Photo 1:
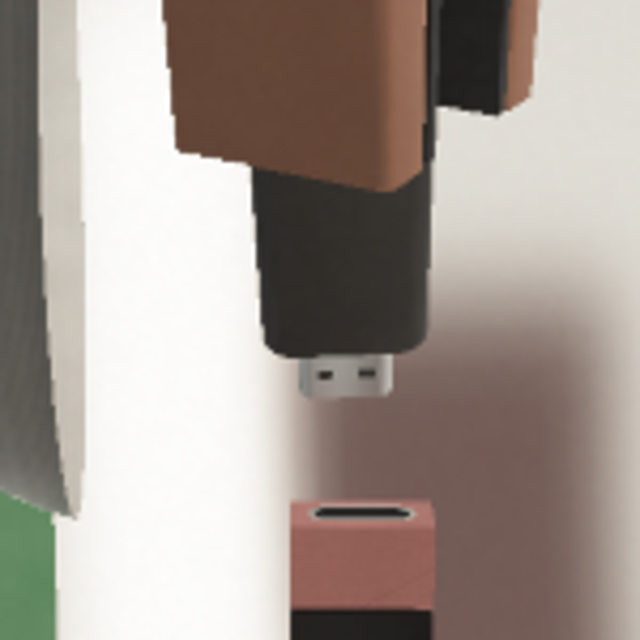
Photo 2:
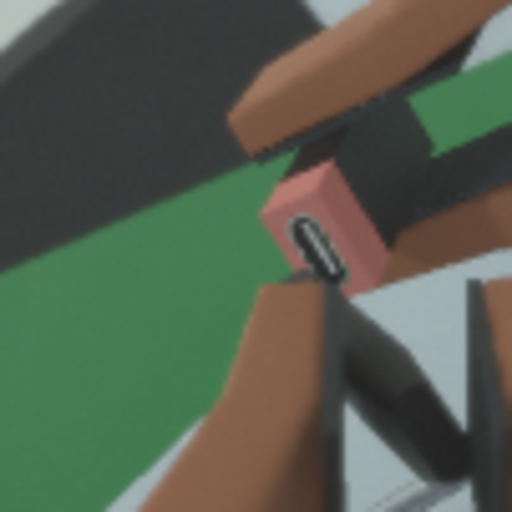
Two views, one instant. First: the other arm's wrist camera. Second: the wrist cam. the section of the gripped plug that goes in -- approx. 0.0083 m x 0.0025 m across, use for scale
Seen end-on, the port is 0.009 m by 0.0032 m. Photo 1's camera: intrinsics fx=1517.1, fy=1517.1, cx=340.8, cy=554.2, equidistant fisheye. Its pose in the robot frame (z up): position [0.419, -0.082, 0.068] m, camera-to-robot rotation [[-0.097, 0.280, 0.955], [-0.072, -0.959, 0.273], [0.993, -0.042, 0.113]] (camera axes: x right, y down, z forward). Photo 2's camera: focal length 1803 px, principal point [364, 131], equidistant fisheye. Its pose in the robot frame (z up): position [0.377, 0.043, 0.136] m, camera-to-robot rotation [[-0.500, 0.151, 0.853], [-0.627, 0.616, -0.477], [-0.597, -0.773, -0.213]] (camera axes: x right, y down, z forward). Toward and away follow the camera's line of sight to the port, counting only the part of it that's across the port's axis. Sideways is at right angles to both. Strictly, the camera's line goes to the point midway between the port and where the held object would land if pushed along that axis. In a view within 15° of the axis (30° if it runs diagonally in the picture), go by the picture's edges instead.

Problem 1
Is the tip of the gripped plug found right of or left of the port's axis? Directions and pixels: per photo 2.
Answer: right

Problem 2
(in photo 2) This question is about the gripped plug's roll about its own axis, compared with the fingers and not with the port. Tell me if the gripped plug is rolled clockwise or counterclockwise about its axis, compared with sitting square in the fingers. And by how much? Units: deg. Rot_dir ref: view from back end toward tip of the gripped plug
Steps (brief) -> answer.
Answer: Across its tip, its midline runs from [295, 320] to [314, 306]
Square in the fingers, that would run from [293, 314] to [316, 312]
So it's rolled about 32° counterclockwise
Final answer: 32 deg counterclockwise

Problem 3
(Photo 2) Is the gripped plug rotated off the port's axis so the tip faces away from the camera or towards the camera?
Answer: away

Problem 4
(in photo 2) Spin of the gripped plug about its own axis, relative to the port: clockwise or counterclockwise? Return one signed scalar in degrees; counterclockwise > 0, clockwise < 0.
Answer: 2
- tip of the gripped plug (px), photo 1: [345, 389]
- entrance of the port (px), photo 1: [361, 513]
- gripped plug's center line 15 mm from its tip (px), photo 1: [343, 265]
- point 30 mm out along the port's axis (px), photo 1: [366, 190]
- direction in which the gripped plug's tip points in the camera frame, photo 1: [0.02, 0.60, 0.80]
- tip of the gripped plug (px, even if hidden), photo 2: [305, 313]
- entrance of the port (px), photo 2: [318, 251]
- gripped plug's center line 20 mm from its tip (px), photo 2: [358, 363]
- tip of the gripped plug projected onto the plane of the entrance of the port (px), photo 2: [330, 261]
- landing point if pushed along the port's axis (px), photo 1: [344, 515]

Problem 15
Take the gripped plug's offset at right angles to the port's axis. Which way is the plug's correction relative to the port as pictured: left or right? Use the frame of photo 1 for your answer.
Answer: Right

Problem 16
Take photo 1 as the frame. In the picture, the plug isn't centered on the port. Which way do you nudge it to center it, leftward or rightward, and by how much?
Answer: Rightward, 1.6 mm

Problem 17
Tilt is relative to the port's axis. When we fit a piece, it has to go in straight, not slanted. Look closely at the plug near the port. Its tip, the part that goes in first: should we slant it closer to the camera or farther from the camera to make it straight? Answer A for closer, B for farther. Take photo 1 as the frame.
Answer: A

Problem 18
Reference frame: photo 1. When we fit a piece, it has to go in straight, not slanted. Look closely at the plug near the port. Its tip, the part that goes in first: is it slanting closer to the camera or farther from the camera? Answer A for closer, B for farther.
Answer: B
